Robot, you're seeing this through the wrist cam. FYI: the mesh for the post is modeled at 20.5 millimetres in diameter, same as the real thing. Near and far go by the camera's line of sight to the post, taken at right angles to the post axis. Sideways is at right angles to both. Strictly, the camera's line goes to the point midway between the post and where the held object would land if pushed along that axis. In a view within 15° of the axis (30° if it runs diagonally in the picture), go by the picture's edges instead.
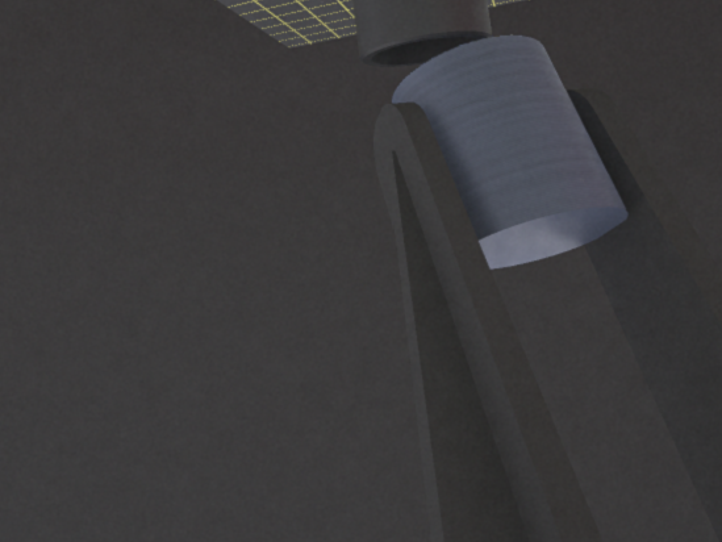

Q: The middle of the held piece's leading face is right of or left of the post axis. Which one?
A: right

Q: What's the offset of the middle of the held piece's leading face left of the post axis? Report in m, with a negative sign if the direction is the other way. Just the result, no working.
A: -0.0055

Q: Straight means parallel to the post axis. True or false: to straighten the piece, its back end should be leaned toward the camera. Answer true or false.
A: false

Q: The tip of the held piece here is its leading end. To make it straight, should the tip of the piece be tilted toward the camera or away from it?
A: The tip should be tilted 16° toward the camera.

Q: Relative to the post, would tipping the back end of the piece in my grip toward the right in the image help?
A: No

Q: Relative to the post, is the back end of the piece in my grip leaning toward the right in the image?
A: Yes
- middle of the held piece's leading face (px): (465, 78)
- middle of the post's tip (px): (424, 51)
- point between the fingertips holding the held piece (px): (475, 108)
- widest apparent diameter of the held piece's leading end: 161 px
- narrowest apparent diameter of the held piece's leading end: 62 px
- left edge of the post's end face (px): (363, 62)
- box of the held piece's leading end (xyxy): [391, 34, 543, 116]
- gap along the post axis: 0.0052 m
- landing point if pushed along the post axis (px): (461, 47)
